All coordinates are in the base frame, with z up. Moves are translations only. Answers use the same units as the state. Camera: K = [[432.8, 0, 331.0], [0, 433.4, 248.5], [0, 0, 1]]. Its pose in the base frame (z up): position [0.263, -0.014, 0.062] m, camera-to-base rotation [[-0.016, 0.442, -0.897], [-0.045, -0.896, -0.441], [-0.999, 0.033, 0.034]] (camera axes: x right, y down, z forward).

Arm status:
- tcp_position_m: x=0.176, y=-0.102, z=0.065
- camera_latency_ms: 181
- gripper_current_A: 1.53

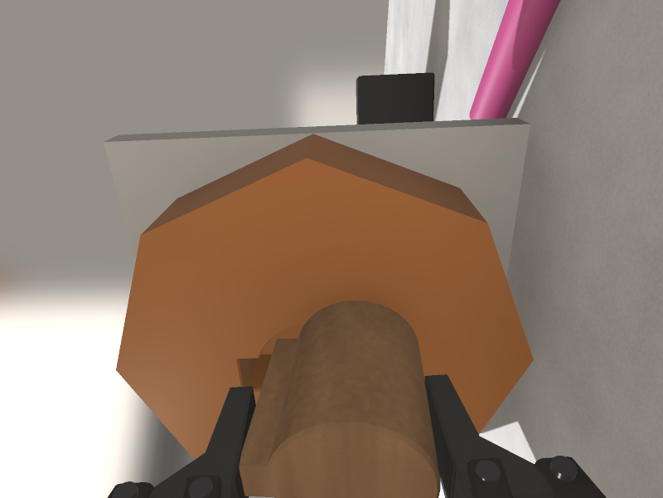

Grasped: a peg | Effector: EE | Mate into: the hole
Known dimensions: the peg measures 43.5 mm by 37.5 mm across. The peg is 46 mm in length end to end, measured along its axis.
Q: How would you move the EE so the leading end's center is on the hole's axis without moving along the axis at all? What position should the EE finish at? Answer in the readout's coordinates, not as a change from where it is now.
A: x=0.176, y=-0.118, z=0.079
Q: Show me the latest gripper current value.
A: 1.53 A
